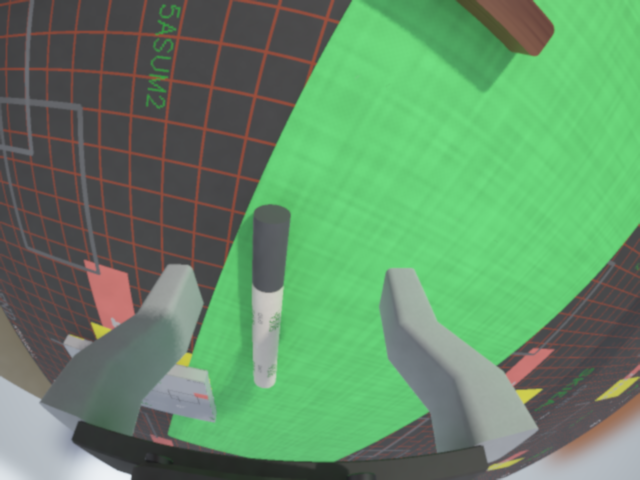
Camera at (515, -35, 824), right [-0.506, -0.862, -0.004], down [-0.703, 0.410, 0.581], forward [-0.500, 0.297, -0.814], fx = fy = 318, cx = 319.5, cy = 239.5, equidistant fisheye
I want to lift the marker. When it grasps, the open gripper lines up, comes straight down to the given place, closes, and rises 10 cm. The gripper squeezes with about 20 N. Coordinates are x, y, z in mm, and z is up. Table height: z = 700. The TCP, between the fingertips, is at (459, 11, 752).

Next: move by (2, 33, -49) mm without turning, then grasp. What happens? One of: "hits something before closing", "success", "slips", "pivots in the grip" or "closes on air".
success

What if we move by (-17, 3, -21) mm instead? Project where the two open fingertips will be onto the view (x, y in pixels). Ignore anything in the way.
(236, 279) and (384, 281)

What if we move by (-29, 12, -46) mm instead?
(248, 268) and (370, 269)
